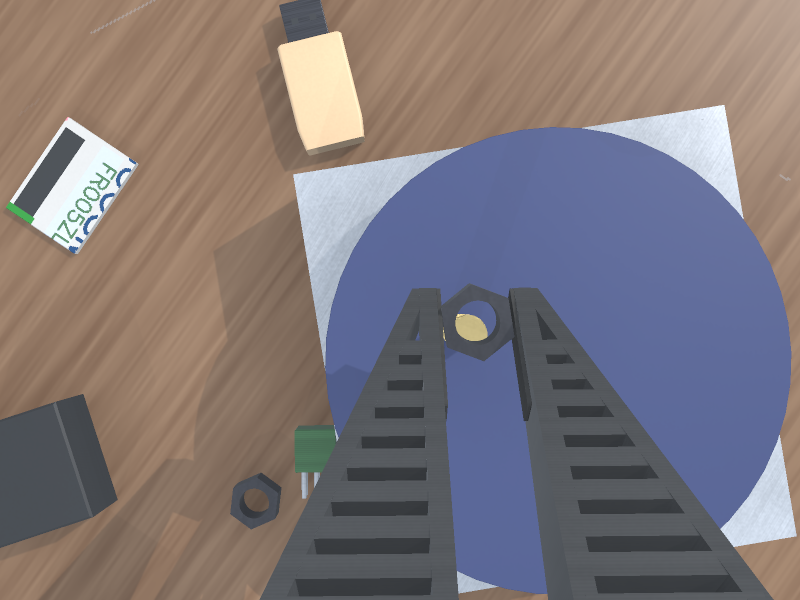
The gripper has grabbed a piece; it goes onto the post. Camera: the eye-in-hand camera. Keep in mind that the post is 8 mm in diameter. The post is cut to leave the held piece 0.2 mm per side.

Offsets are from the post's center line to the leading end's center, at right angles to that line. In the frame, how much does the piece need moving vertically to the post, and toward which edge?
3.0 mm, toward the bottom edge
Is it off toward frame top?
Yes
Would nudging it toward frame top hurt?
Yes
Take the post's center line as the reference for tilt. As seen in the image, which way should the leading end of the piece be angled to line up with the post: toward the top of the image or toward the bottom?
bottom
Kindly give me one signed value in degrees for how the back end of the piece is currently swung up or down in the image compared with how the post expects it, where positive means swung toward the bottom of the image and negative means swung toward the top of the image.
+4°
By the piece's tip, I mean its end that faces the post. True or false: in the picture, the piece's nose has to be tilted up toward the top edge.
False
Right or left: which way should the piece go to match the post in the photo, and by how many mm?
Left, 1.0 mm
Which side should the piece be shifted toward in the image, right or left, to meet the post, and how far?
Left, 1.0 mm
